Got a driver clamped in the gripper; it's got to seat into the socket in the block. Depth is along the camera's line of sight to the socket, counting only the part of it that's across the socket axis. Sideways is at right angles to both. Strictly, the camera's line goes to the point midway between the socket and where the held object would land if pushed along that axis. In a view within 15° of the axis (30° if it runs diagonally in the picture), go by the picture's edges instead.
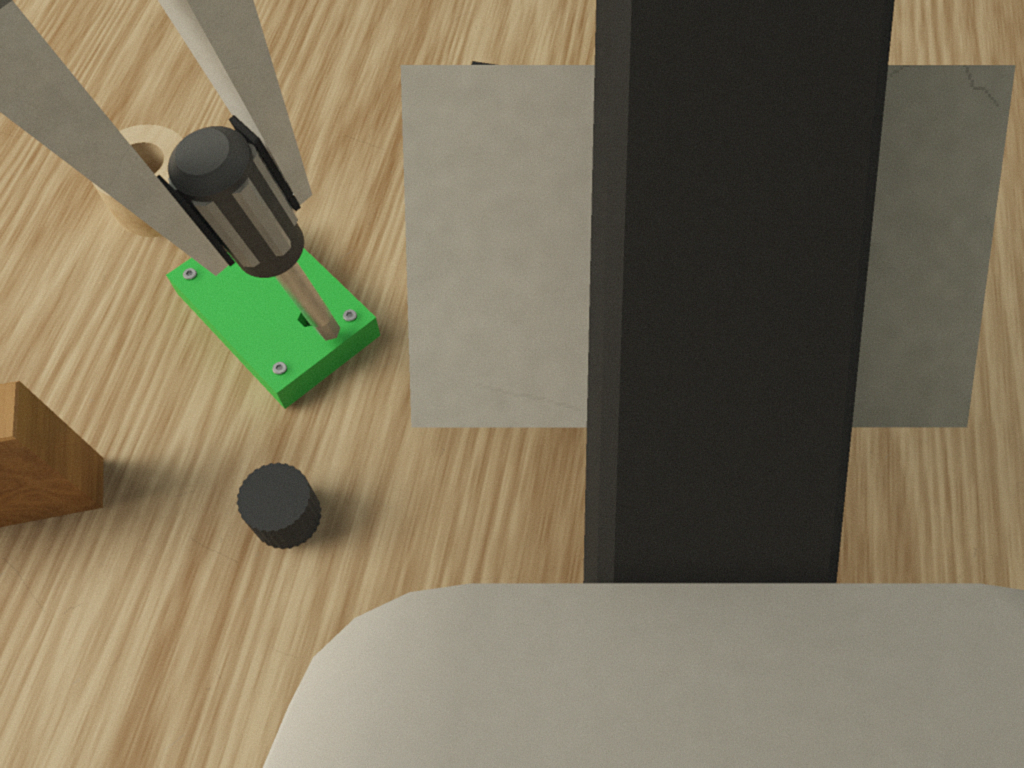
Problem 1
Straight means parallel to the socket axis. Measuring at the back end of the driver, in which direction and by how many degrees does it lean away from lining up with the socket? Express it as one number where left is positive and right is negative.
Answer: +8°
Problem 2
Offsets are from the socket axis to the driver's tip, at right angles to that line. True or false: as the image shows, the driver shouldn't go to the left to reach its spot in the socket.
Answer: False
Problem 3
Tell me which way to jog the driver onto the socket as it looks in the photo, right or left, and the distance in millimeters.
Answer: Left, 4.3 millimeters
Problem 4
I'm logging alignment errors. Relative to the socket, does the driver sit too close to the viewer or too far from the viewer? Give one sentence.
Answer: It sits too close to the viewer.
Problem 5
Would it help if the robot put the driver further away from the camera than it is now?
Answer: Yes
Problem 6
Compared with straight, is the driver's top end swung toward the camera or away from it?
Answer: The top end is swung toward the camera.
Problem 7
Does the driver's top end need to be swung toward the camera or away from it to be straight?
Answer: The top end needs to be swung away from the camera.
